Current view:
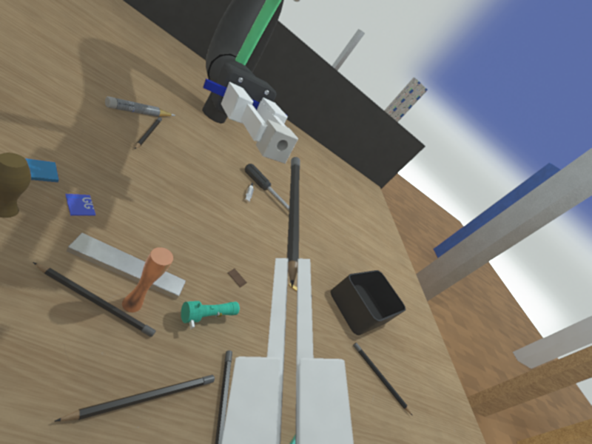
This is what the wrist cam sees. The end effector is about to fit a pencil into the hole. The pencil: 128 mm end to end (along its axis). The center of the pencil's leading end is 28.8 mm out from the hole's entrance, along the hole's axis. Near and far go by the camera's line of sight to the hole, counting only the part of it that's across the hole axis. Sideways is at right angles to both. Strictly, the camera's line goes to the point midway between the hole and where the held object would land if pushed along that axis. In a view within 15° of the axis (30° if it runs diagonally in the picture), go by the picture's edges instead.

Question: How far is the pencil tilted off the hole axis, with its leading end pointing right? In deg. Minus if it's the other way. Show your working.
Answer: Leading end at [295, 160]
50 mm back along its center line: [294, 195]
If it were straight, that would be at [320, 193]
The difference has a component of 22.1 px left
At about 1.44 px/mm, that's 22.1 / 1.44 = 15.3 mm
Its back end leans asin(15.3 / 50) = 18° that way, so its leading end points right
Answer: 18

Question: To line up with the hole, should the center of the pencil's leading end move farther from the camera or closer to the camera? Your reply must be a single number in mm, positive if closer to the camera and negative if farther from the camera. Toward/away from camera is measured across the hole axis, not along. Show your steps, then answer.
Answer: Leading end at [295, 160], hole at [282, 145]
Gap along the axis ≈ 28.8 mm
Pushed straight in, it lands at [284, 145]
Its miss has a component of 0.8 px farther from the camera
Scale that way ≈ 0.98 px/mm
Offset = 0.8 / 0.98 = 0.8 mm
Answer: 0.8

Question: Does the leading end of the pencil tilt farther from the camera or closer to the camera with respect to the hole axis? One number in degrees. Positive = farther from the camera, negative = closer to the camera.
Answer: 12
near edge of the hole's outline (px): [279, 141]
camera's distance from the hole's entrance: 27.6 cm
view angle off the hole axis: 32 deg
